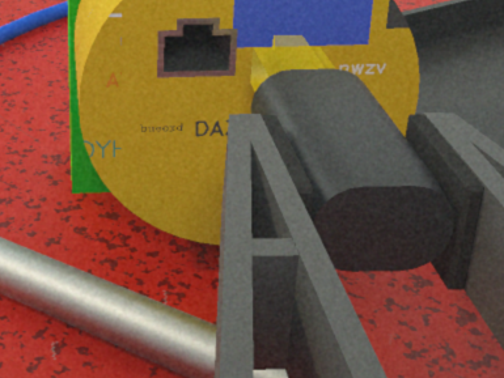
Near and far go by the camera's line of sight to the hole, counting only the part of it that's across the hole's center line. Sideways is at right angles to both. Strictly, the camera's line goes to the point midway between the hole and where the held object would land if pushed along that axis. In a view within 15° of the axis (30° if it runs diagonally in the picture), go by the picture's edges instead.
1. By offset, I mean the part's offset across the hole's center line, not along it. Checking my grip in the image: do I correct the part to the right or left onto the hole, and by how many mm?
Left, 13.0 mm
